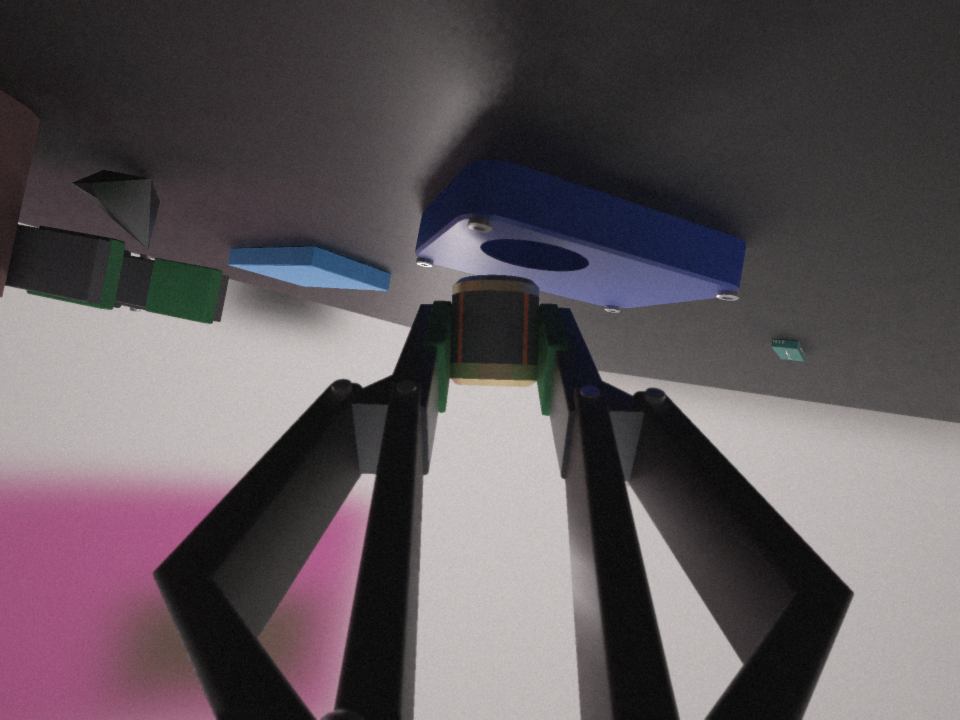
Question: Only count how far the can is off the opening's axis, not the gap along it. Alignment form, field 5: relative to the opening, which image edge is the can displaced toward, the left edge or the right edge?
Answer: Left edge
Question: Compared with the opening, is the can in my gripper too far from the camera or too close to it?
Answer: It's too far from the camera.
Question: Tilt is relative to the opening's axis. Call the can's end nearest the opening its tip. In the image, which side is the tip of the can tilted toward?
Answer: Left
